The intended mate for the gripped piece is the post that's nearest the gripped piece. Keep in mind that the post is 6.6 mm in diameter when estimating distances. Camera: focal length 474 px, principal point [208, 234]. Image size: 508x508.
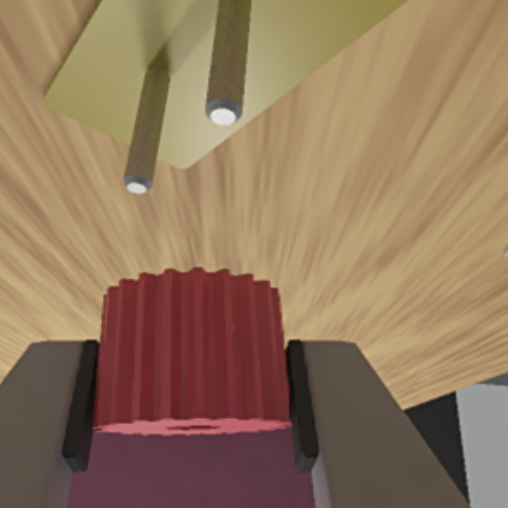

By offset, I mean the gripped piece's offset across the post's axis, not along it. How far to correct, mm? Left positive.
-1.7 mm
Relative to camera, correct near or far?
Near
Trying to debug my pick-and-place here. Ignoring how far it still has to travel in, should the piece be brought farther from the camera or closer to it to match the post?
Closer
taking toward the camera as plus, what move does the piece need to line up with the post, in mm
+8.0 mm
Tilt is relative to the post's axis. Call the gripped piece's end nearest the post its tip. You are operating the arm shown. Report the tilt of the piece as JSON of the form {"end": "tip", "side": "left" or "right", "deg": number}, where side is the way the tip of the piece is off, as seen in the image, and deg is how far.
{"end": "tip", "side": "left", "deg": 7}
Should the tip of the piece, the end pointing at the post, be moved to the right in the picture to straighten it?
Yes
